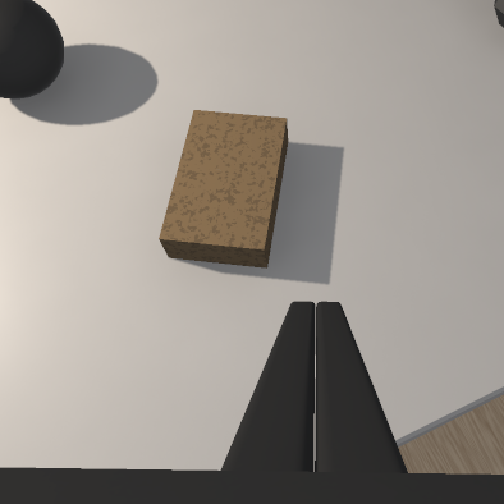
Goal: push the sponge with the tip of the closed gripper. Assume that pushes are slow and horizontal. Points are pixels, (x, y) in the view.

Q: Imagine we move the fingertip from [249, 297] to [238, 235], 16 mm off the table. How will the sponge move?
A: It slides along with almost no turn.
